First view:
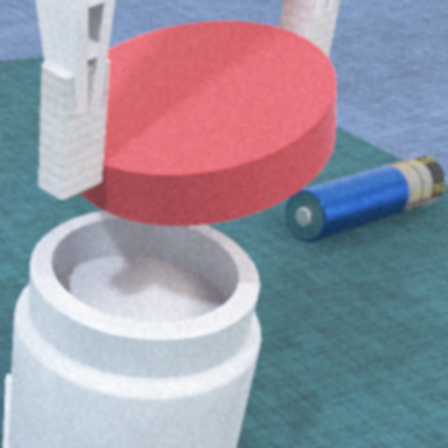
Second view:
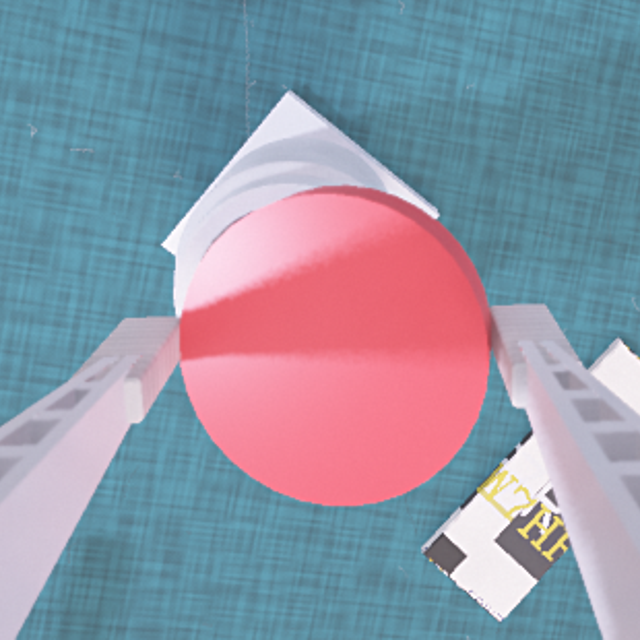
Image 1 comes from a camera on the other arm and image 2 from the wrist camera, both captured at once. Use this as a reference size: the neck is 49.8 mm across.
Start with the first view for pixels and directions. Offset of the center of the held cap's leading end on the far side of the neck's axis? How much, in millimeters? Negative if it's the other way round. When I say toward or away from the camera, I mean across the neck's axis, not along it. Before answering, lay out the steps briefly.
The first view: leading end at (198, 144), neck at (145, 266)
The second view: leading end at (345, 329), neck at (287, 294)
Let g be the gap along the axis, d the offset away from the first view's camera, and s the offset to the right in the first view
s ≈ 7.2 mm
In the first view it looks 26.4 mm out along the axis: 0.84 g + 0.54 d - 0.01 s = 26.4
In the second view it looks 4.2 mm out along the axis: 0.35 g - 0.76 d + 0.55 s = 4.2
Solving: g = 24.5 mm, d = 11.0 mm
Answer: 11.0

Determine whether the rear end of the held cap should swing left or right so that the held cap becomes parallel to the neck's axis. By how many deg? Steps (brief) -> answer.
Leading end at (198, 144)
10 mm back along its center line: (194, 102)
If it were straight, that would be at (205, 99)
The difference has a component of 10.6 px left
At about 4.97 px/mm, that's 10.6 / 4.97 = 2.1 mm
Its rear end leans asin(2.1 / 10) = 12° that way, so its leading end points right
Answer: Right, 12 deg

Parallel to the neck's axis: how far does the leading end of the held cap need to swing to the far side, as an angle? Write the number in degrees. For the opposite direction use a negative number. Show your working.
Leading end at (198, 144)
10 mm back along its center line: (194, 102)
If it were straight, that would be at (205, 99)
The difference has a component of 2.9 px to the near side
At about 2.17 px/mm, that's 2.9 / 2.17 = 1.3 mm
Its rear end leans asin(1.3 / 10) = 7° that way, so its leading end points to the far side
Answer: -7

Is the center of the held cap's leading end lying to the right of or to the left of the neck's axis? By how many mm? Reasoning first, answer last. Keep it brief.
Leading end at (198, 144), neck at (145, 266)
Gap along the axis ≈ 24.5 mm
Pushed straight on, it lands at (181, 244)
Its miss has a component of 32.9 px right
Scale that way ≈ 4.57 px/mm
Offset = 32.9 / 4.57 = 7.2 mm
Answer: Right, 7.2 mm
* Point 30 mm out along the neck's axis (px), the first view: (162, 139)
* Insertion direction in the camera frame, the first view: [-0.04, 0.74, 0.67]
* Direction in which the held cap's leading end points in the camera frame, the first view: [0.19, 0.66, 0.72]
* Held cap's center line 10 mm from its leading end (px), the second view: (332, 347)
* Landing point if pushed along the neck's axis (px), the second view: (345, 286)

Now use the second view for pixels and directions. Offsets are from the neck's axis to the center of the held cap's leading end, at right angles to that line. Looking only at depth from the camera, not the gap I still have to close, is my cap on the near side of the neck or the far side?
It's on the near side.

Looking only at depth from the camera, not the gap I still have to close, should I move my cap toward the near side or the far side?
Toward the far side.

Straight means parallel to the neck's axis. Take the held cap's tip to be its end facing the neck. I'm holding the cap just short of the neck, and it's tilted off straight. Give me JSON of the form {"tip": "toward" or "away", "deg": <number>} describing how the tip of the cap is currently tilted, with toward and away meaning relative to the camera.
{"tip": "away", "deg": 3}
